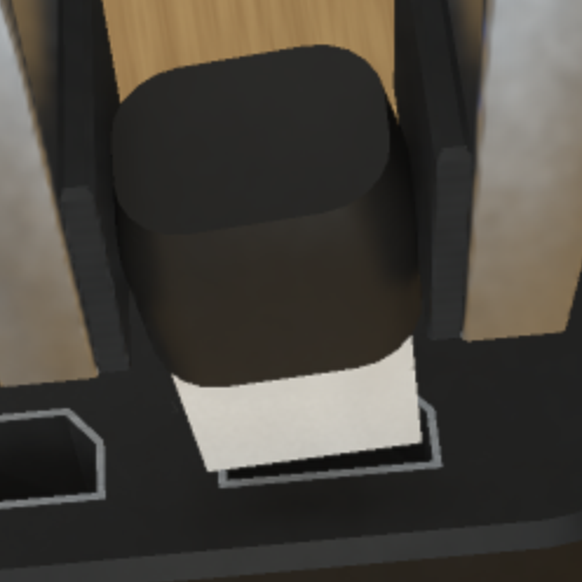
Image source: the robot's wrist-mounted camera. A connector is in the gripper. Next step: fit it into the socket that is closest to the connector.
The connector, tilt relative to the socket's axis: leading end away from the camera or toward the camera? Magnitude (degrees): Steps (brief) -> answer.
Leading end at [309, 413]
30 mm back along its center line: [258, 186]
If it were straight, that would be at [293, 136]
The difference has a component of 43.5 px toward the camera
At about 11.84 px/mm, that's 43.5 / 11.84 = 3.7 mm
Its rear end leans asin(3.7 / 30) = 7° that way, so its leading end points away from the camera
So: Away, 7 deg

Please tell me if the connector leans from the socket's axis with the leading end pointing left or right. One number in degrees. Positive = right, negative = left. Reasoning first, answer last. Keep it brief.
Leading end at [309, 413]
30 mm back along its center line: [258, 186]
If it were straight, that would be at [293, 136]
The difference has a component of 36.3 px left
At about 15.66 px/mm, that's 36.3 / 15.66 = 2.3 mm
Its rear end leans asin(2.3 / 30) = 4° that way, so its leading end points right
So: +4

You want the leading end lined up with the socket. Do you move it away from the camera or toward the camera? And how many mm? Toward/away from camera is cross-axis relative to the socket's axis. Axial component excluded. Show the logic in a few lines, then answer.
Leading end at [309, 413], socket at [325, 430]
Gap along the axis ≈ 7.0 mm
Pushed straight in, it lands at [312, 462]
Its miss has a component of 31.3 px toward the camera
Scale that way ≈ 9.8 px/mm
Offset = 31.3 / 9.8 = 3.2 mm
So: Away, 3.2 mm

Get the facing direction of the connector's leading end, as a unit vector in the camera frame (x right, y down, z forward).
[0.17, 0.31, 0.94]

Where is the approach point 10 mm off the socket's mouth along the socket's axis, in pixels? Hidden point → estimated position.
[322, 357]

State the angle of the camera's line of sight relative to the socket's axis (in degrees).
35 deg
